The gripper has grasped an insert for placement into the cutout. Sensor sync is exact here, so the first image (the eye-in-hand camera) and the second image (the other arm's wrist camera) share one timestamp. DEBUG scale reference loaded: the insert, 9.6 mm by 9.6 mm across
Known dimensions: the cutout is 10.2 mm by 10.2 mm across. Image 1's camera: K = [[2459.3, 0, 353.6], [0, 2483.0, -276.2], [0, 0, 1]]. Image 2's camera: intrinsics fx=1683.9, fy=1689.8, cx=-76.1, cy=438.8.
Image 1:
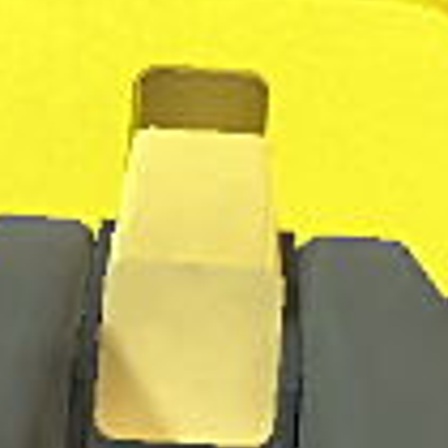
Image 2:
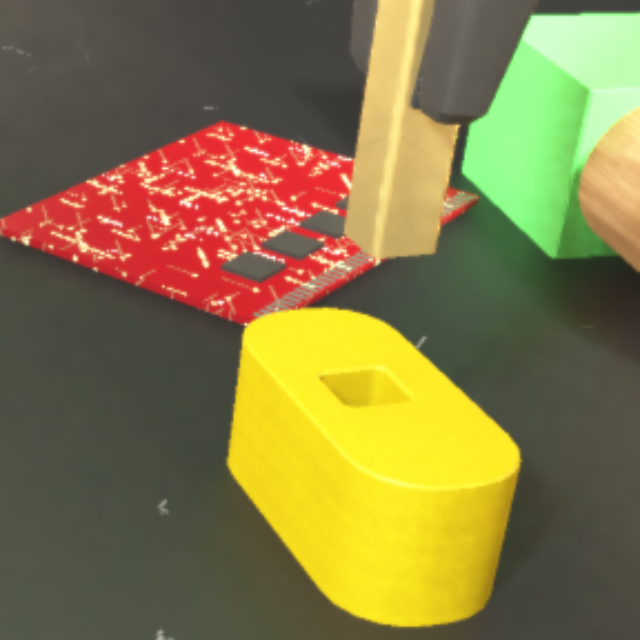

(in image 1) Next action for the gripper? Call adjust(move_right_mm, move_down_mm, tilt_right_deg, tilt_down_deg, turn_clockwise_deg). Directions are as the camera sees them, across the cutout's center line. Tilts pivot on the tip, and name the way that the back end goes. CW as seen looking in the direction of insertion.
adjust(-0.2, 0.0, 0, 0, 0)

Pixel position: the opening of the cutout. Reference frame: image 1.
(200, 139)

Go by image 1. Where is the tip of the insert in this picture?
(198, 201)

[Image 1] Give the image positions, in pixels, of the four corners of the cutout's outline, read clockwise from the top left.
(139, 68), (271, 77), (261, 209), (130, 201)

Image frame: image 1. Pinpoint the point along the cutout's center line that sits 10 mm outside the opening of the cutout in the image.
(198, 165)

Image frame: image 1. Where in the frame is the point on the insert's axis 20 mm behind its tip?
(194, 275)

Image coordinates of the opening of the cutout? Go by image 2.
(365, 385)

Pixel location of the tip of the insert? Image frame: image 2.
(389, 241)

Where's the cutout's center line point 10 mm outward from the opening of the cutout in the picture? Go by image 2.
(376, 322)

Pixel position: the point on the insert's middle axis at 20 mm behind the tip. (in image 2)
(413, 98)

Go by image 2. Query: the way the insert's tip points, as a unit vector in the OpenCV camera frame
[-0.02, 0.86, 0.51]

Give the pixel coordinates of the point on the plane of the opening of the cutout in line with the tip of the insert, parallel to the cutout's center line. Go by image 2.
(364, 385)

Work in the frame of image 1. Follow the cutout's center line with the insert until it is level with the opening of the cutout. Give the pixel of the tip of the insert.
(203, 139)
